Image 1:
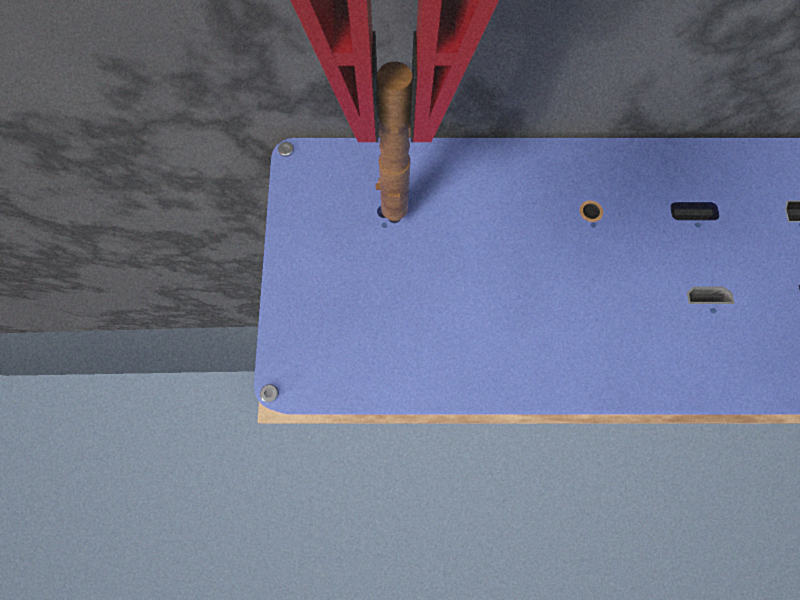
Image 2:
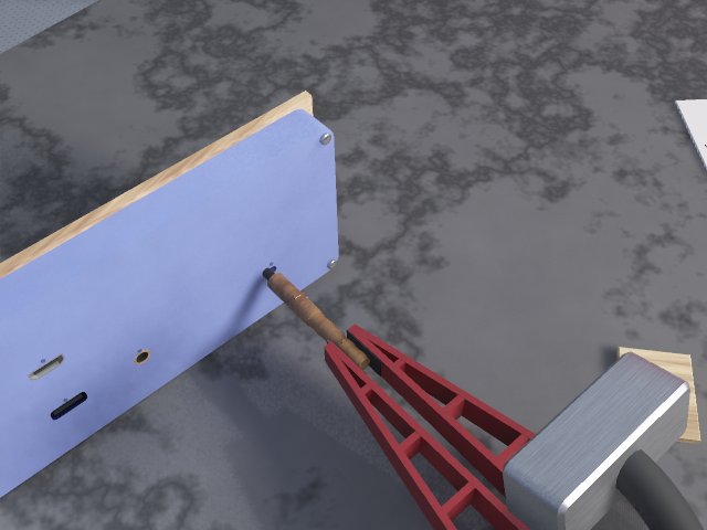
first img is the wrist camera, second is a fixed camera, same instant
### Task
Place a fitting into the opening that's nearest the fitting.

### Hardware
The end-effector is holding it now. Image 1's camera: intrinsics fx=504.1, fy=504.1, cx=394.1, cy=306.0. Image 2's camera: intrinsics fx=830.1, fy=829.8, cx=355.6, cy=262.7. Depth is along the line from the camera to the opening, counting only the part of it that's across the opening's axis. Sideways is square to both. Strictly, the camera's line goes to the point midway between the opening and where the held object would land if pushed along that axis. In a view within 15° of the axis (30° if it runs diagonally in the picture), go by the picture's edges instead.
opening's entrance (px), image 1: (384, 211)
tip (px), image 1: (394, 217)
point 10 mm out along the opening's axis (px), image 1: (383, 198)
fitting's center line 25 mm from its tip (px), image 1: (394, 182)
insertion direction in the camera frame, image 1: [0.00, 0.27, 0.96]
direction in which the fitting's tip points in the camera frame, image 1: [0.00, 0.27, 0.96]
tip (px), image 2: (266, 271)
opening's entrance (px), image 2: (272, 270)
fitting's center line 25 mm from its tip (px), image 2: (298, 302)
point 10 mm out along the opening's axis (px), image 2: (284, 282)
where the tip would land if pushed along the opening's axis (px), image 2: (265, 271)
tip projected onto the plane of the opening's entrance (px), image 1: (394, 217)
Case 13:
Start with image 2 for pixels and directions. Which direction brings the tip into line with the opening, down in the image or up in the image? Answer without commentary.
up
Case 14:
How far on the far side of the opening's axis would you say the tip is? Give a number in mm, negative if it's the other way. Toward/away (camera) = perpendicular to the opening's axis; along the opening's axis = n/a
-4
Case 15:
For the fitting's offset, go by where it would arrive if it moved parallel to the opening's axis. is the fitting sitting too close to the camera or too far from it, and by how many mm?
too close to the camera, 4 mm
